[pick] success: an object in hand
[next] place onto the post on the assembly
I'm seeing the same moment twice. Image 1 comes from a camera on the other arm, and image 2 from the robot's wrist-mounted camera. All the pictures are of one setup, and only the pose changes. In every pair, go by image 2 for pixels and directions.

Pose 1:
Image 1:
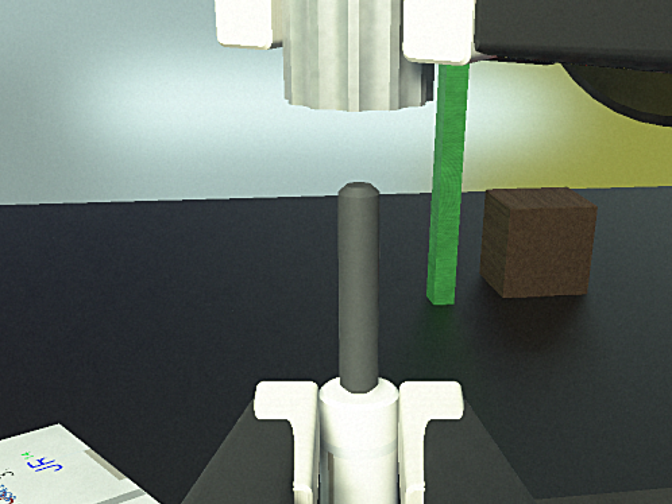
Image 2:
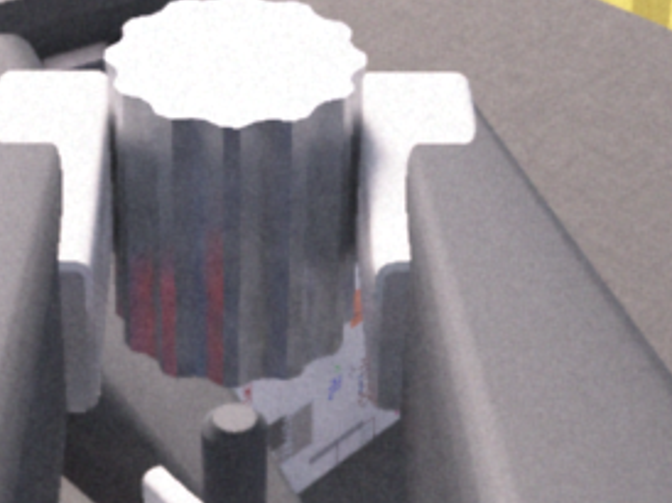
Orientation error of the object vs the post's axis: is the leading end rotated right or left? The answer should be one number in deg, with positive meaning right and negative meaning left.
0.0
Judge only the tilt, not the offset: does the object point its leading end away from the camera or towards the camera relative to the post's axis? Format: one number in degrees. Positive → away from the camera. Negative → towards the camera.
0.0
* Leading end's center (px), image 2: (235, 311)
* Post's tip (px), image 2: (234, 417)
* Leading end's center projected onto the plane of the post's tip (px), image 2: (234, 417)
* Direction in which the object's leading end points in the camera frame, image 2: [-0.02, 0.84, 0.55]

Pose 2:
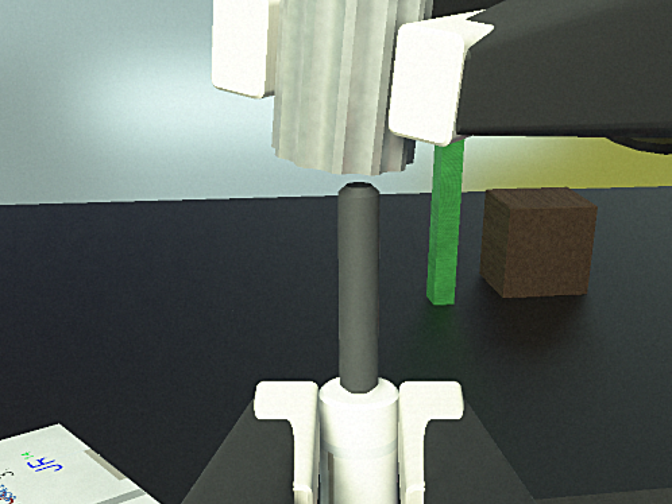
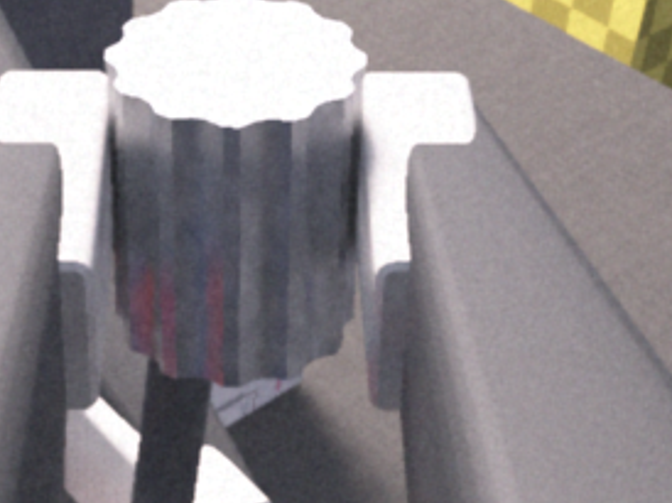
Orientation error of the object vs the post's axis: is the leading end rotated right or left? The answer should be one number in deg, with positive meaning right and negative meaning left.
+6.7
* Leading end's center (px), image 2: (235, 311)
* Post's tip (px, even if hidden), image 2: (186, 327)
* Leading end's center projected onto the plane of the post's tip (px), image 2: (230, 344)
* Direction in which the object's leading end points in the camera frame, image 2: [-0.02, 0.84, 0.55]

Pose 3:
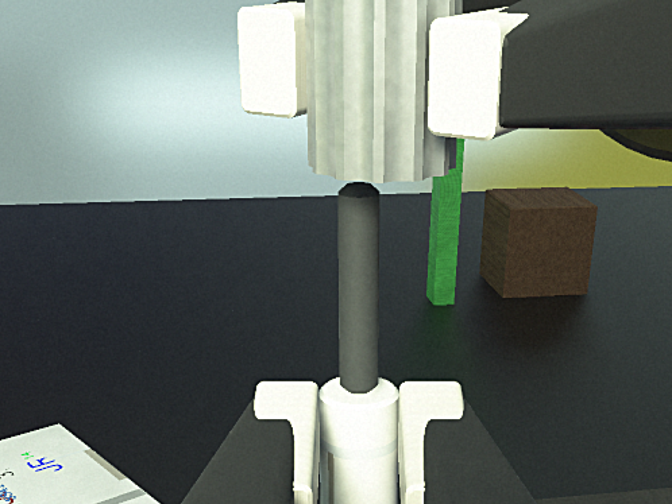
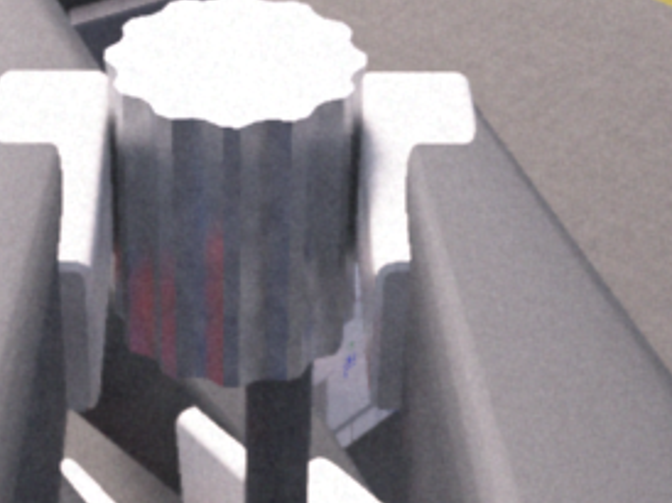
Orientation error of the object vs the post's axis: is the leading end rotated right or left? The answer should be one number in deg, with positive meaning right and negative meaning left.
0.0
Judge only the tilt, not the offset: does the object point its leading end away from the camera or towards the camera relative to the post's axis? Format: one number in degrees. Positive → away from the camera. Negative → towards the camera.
0.0
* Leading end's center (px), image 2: (235, 311)
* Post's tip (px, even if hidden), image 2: (279, 342)
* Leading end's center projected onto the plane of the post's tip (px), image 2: (235, 340)
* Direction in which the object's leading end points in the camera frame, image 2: [-0.02, 0.84, 0.55]

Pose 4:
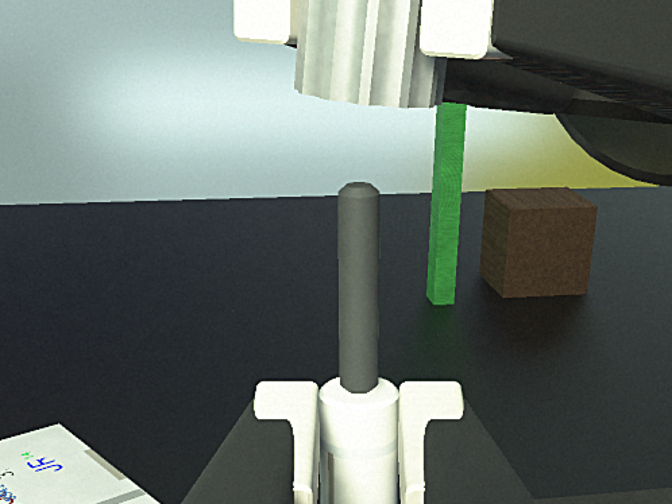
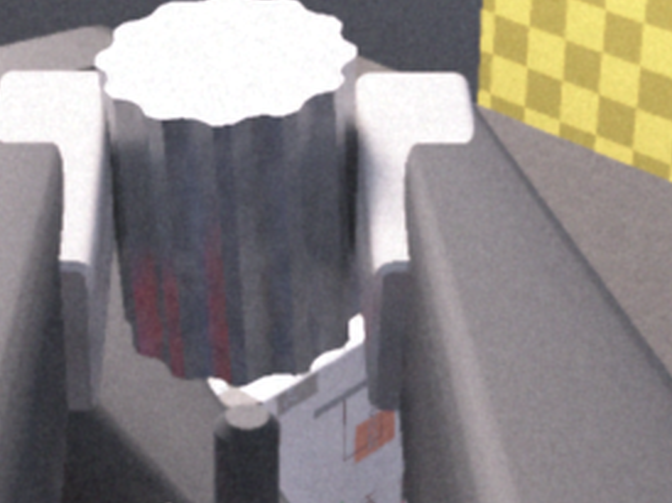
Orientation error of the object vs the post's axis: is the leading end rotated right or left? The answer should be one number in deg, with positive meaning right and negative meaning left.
+3.4
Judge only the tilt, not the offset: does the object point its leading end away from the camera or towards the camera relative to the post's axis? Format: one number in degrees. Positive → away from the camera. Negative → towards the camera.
+5.2
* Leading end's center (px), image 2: (243, 311)
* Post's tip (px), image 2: (247, 415)
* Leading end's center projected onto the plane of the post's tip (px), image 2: (242, 426)
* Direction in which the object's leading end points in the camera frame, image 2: [0.04, 0.84, 0.54]

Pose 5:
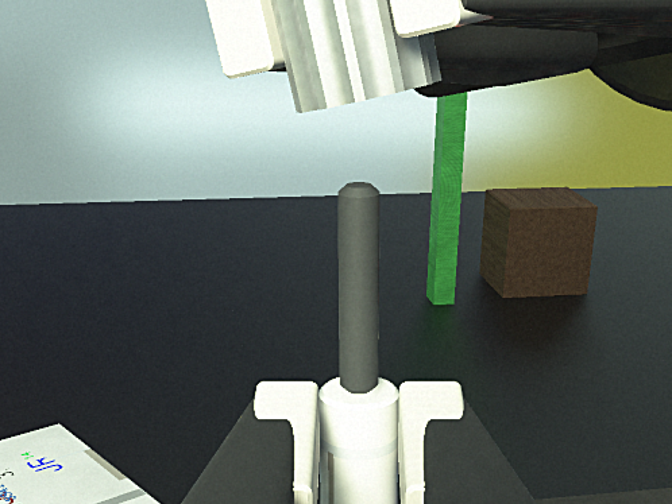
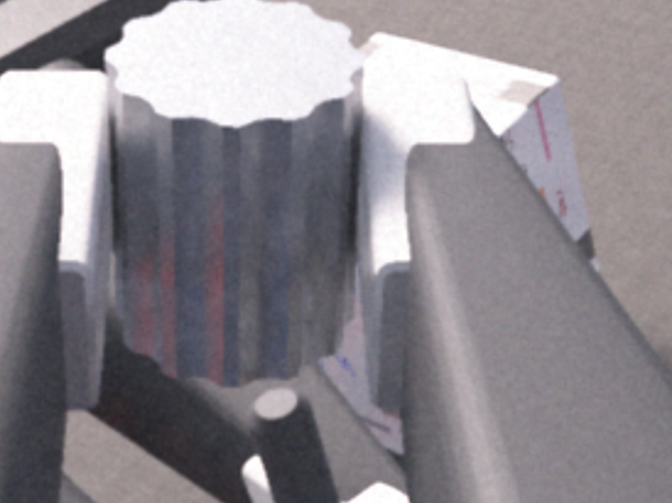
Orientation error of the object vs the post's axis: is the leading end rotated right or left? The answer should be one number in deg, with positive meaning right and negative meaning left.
-14.1
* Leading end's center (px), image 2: (235, 311)
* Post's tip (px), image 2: (276, 403)
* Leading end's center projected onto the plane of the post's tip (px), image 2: (267, 413)
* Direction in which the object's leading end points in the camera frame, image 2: [-0.02, 0.84, 0.55]

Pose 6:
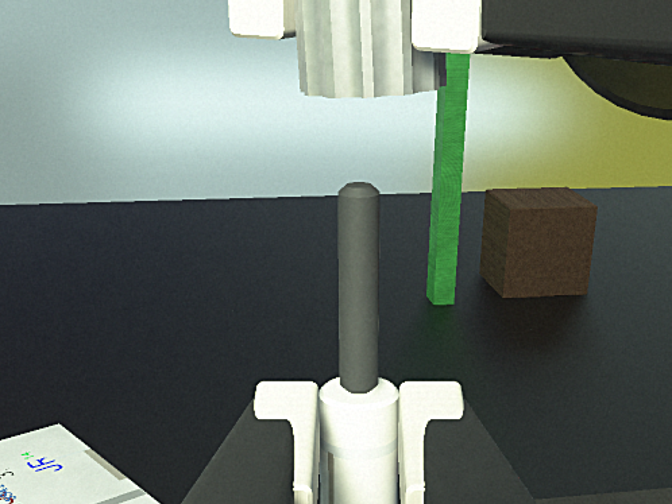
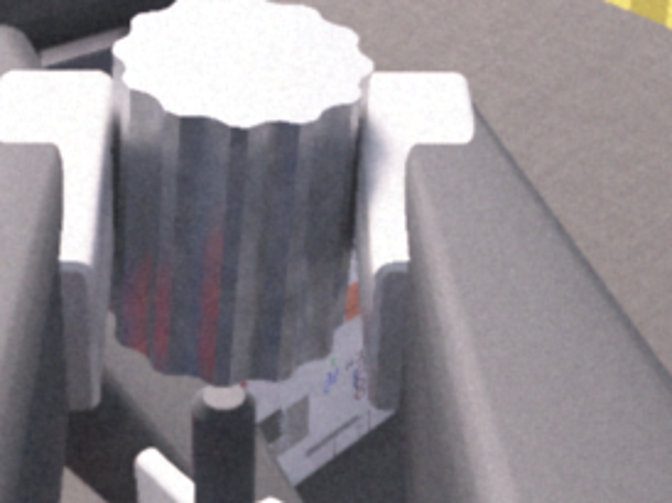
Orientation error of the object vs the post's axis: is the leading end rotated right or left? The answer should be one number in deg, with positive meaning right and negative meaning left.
-3.3
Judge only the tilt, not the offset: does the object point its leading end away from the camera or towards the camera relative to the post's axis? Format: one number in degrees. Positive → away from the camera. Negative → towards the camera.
0.0
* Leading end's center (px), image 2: (225, 311)
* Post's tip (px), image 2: (223, 395)
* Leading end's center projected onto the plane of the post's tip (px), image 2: (225, 424)
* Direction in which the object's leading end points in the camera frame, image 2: [-0.08, 0.83, 0.55]
